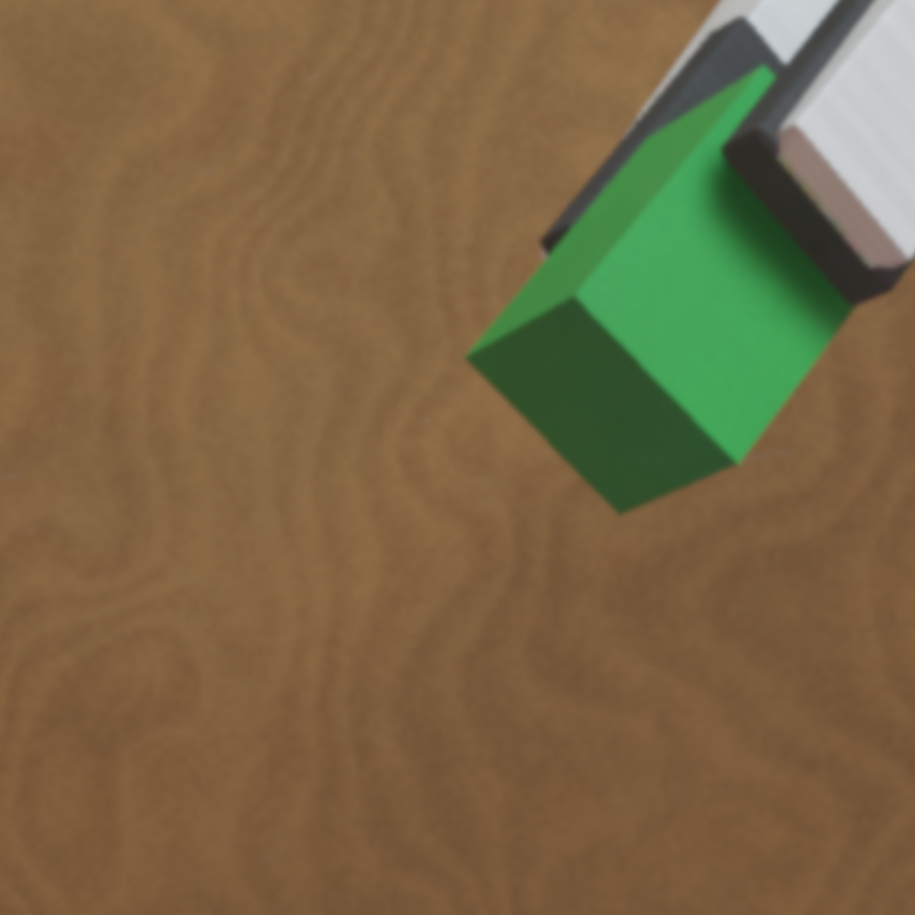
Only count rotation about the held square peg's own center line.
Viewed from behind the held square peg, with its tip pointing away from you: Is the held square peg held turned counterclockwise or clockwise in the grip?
clockwise
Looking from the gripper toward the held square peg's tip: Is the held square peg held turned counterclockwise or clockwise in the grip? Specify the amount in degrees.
4 degrees clockwise
